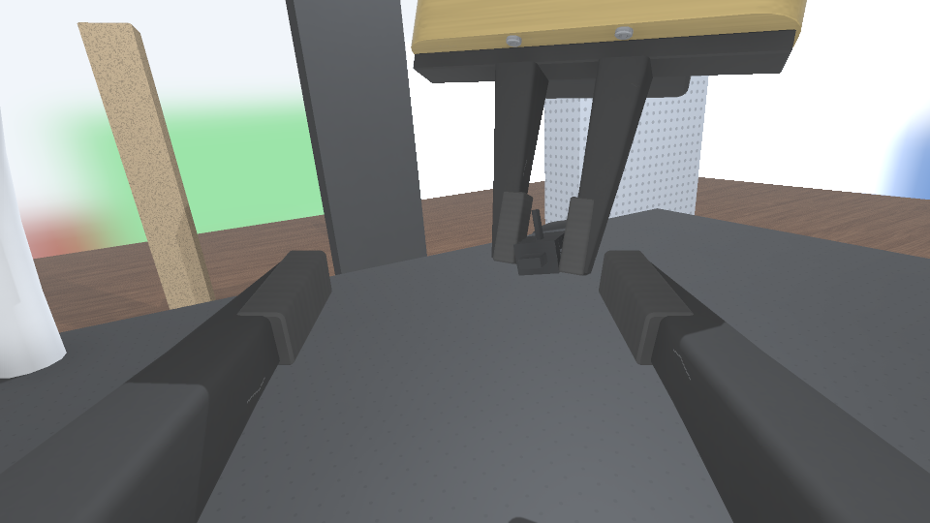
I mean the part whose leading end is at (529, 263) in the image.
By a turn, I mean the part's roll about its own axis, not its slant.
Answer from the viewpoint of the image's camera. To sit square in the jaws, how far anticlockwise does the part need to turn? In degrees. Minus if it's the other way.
-13.4
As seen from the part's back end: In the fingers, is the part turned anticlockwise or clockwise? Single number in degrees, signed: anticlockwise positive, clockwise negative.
-13.4
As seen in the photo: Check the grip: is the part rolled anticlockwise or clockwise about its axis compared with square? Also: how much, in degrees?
13.4 deg anticlockwise
